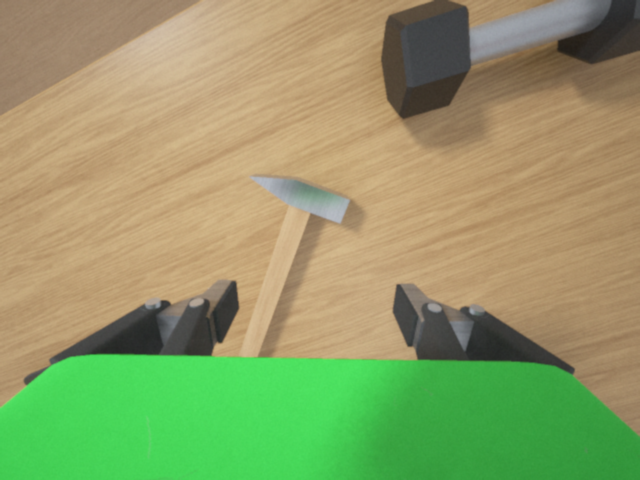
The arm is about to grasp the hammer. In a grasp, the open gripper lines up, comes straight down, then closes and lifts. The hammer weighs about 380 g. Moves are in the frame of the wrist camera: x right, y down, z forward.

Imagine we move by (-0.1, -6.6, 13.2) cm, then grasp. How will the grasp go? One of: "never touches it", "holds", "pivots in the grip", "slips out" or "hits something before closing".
hits something before closing

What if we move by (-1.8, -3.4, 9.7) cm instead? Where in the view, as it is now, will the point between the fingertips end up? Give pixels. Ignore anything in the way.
(295, 228)

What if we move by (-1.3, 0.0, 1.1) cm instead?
(290, 291)

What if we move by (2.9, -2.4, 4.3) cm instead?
(364, 241)

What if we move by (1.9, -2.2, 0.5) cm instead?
(357, 245)

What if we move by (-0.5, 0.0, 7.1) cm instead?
(311, 273)

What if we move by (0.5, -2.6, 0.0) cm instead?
(327, 237)

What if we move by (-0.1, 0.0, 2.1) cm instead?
(315, 287)

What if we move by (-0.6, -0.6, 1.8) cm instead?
(305, 275)
